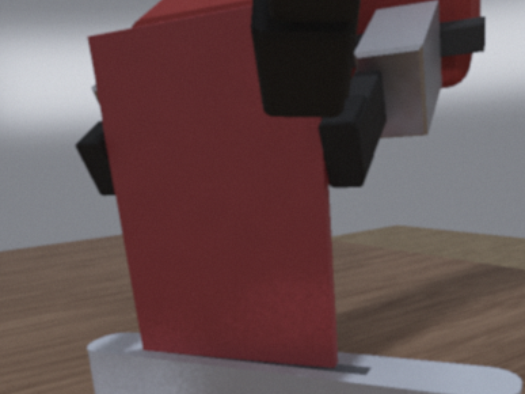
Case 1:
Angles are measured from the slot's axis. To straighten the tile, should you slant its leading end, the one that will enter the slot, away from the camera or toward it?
toward

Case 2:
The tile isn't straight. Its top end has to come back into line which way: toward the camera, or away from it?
away

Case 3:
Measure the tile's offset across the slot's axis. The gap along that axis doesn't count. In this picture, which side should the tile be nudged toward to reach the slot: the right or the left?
It should be nudged toward the right.

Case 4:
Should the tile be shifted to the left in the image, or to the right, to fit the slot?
It should be shifted to the right.

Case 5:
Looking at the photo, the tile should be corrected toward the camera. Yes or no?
Yes

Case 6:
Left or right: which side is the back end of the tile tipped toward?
Left

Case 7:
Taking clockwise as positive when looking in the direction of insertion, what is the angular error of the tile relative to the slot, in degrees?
-2°
